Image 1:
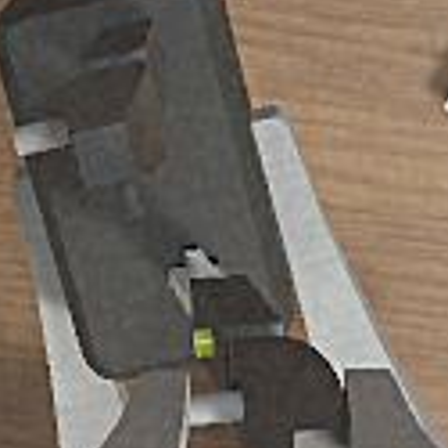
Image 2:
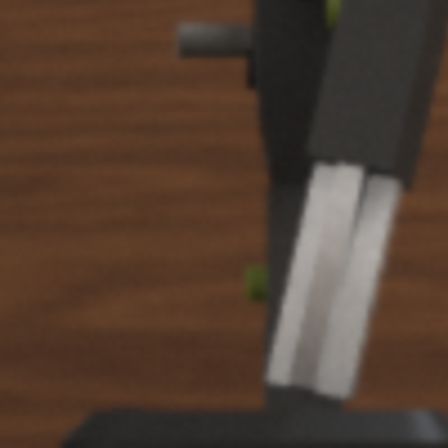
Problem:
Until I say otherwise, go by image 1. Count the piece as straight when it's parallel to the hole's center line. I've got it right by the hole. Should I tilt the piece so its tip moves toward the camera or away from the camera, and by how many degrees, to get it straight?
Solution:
Tip toward the camera, 4°
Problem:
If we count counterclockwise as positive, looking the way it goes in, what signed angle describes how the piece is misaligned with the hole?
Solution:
-14°
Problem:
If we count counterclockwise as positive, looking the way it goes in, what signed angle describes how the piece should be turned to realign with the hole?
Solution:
14°
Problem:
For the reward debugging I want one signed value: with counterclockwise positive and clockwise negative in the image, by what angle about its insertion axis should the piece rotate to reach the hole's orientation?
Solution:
14°
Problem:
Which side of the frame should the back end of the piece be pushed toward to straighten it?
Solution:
Left
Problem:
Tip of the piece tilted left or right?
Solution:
Left
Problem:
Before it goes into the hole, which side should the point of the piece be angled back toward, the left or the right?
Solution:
It should be angled back toward the right.
